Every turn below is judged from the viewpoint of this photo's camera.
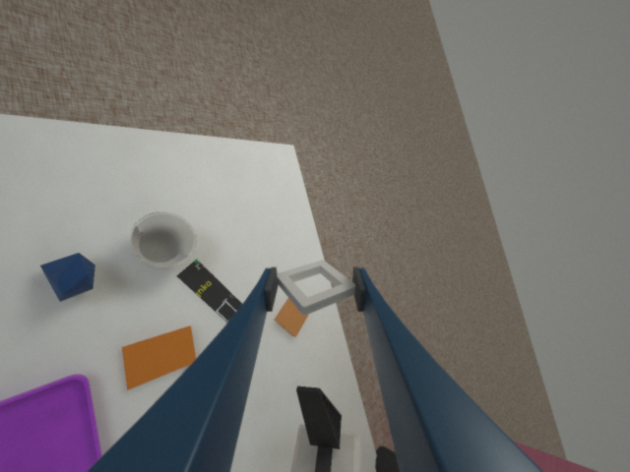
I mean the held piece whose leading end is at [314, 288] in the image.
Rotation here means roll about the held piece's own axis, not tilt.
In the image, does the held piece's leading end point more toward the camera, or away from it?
Away
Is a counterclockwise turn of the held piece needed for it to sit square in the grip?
No
